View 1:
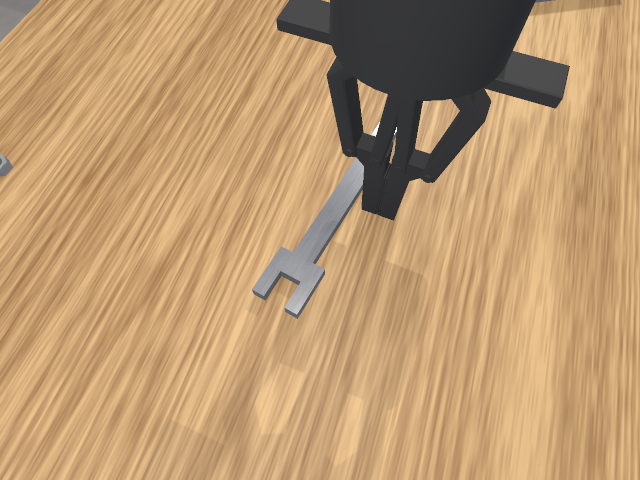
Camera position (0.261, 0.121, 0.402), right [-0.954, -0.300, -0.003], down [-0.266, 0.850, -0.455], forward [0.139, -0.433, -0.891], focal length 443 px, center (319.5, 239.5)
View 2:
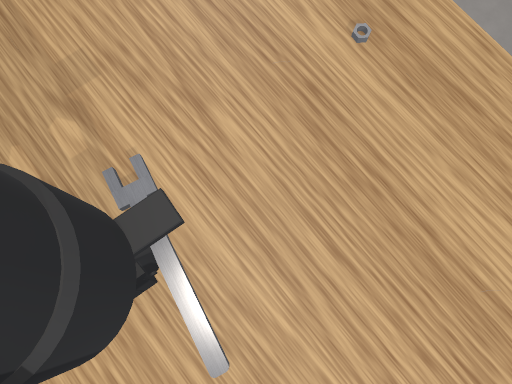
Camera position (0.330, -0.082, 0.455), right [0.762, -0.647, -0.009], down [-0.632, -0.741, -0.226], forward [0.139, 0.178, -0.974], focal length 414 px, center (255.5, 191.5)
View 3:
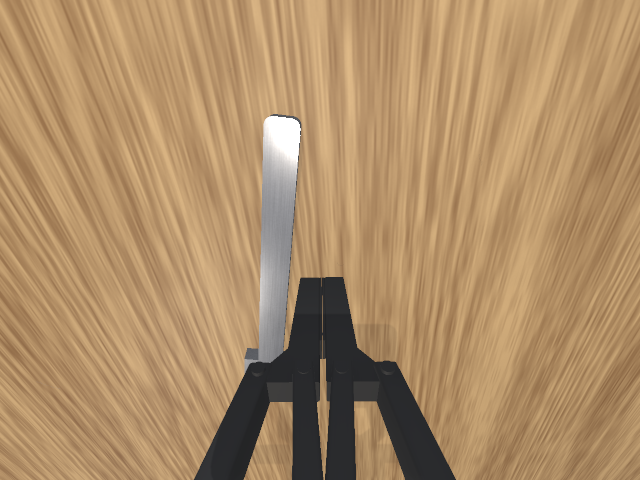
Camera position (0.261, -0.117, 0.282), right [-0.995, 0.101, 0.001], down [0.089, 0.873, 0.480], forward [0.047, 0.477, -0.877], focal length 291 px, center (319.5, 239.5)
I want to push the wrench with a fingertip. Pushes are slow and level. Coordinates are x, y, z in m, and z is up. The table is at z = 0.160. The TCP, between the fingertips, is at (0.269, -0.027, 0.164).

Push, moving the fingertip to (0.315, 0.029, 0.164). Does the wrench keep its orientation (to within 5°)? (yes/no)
no

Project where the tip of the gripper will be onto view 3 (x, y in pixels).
(254, 366)

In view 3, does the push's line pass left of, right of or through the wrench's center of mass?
Right of it
